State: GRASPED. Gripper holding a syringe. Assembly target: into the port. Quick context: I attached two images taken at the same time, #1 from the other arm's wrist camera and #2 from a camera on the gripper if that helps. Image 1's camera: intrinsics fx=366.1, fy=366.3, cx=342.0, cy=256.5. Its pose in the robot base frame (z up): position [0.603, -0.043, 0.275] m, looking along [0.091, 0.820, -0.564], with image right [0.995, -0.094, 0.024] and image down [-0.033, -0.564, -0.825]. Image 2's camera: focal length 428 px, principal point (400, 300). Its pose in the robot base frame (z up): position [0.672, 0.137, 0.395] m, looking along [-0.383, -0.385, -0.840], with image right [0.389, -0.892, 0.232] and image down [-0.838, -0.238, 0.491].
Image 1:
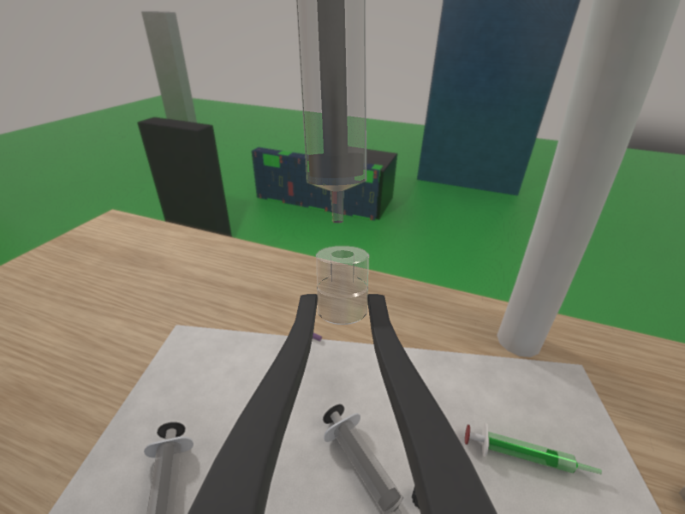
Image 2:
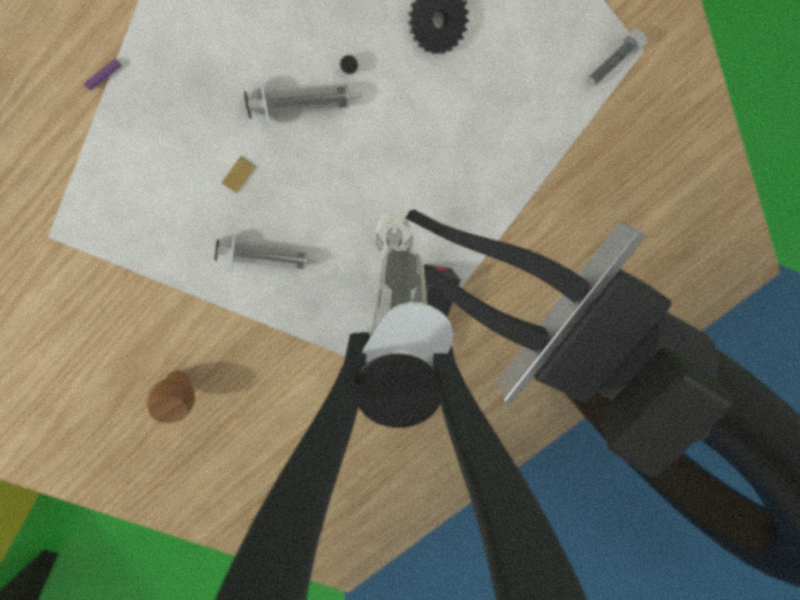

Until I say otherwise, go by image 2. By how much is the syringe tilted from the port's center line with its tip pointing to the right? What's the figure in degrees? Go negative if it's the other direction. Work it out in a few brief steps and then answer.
Tip at (402, 256)
50 mm back along its center line: (400, 304)
If it were straight, that would be at (403, 301)
The difference has a component of 2.6 px to the left
At about 2.75 px/mm, that's 2.6 / 2.75 = 0.9 mm
Its rear end leans asin(0.9 / 50) = 1° that way, so its tip points to the right
So: 1
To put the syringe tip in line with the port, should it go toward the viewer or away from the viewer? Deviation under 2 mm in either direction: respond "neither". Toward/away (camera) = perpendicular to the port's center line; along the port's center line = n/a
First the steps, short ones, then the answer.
Image 2: tip at (402, 256), port at (394, 241)
Image 1: tip at (338, 221), port at (342, 254)
Let g be the gap along the axis, d the offset away from image 2's camera, and s the offset to the right in image 2
s ≈ 3.9 mm
In image 2 it looks 7.3 mm out along the axis: 0.29 g + 0.96 d - 0.03 s = 7.3
In image 1 it looks 10.6 mm out along the axis: 0.94 g - 0.16 d - 0.3 s = 10.6
Solving: g = 13.2 mm, d = 3.8 mm
So: toward
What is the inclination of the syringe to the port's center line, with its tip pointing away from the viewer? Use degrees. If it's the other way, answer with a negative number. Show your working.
If it were straight, the syringe would be seen about 19° from end-on
It's seen about 20° from end-on
Its rear end leans 20 - 19 = 1° away from the viewer, so its tip points toward the viewer
So: -1
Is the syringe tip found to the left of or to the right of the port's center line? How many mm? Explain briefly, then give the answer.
Tip at (402, 256), port at (394, 241)
Gap along the axis ≈ 13.1 mm
Pushed straight in, it lands at (402, 248)
Its miss has a component of 7.9 px to the right
Scale that way ≈ 2.02 px/mm
Offset = 7.9 / 2.02 = 3.9 mm
So: 3.9 mm right
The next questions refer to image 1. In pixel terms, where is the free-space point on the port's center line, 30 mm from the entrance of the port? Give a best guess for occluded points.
(342, 167)
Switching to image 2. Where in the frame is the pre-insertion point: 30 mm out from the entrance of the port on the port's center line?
(393, 261)
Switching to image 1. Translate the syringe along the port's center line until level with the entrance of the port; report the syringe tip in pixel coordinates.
(338, 259)
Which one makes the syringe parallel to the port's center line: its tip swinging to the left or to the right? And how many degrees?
2° left
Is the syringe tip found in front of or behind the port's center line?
in front
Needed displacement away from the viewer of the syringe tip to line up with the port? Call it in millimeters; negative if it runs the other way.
5.2
